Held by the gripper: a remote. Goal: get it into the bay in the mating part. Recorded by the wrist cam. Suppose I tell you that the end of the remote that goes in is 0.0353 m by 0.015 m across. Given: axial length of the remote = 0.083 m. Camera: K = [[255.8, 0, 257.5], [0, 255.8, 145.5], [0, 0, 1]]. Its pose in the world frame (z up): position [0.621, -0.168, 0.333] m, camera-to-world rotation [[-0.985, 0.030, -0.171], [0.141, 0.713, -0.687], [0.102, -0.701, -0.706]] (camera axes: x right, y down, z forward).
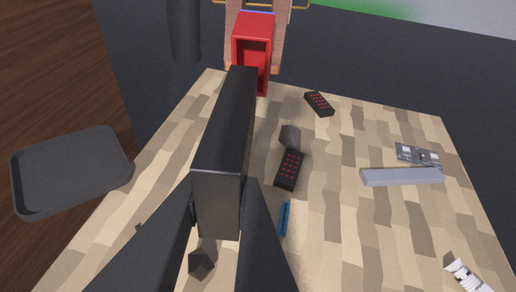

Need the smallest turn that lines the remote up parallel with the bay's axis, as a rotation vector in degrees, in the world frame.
[-14, 3, -1]
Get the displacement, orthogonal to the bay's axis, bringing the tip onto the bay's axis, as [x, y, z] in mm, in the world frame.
[-0.6, 0.1, -0.5]
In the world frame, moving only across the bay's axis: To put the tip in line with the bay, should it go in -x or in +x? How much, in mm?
-x, 0.6 mm
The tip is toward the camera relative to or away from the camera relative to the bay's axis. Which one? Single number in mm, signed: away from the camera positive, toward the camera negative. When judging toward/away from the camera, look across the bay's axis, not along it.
-0.5
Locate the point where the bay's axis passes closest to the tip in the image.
(244, 95)
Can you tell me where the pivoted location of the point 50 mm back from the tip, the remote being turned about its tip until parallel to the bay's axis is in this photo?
(228, 166)
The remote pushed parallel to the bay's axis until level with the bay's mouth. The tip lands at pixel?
(249, 69)
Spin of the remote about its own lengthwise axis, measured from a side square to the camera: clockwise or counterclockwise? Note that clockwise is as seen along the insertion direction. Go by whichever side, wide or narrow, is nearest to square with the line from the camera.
Counterclockwise
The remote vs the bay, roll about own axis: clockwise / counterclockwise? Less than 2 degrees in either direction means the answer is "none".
none
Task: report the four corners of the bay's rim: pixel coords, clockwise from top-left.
(235, 40), (266, 43), (262, 94), (236, 91)
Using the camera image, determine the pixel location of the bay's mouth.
(250, 69)
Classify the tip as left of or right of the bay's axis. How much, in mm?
Left, 0.7 mm
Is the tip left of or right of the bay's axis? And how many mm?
Left, 0.7 mm
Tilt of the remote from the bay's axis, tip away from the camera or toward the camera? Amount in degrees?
Away, 14.5 degrees
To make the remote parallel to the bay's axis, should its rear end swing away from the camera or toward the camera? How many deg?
Away, 14.5 degrees
